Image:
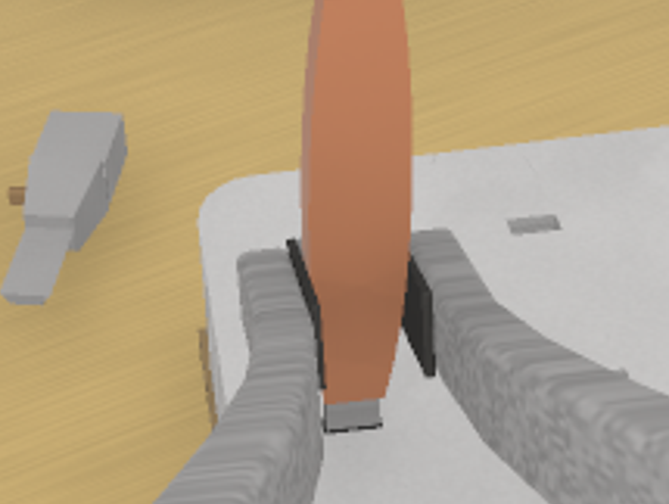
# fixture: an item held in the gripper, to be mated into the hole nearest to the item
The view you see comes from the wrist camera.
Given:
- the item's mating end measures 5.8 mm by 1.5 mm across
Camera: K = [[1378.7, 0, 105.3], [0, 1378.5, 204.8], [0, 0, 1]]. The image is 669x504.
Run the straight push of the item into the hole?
Yes. It's lined up and straight, so guide it straight in.
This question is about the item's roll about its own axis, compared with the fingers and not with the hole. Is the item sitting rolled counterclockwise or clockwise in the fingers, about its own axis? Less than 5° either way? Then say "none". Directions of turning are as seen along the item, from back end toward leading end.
none
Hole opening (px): (351, 423)
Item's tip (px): (351, 422)
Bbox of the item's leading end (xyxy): [324, 414, 379, 430]
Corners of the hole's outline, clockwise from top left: (323, 420), (377, 413), (381, 426), (325, 432)
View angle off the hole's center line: 39°
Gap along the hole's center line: 0.2 mm
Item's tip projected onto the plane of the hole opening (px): (351, 423)
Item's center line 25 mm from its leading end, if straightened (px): (354, 260)
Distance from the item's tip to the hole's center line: 0.1 mm
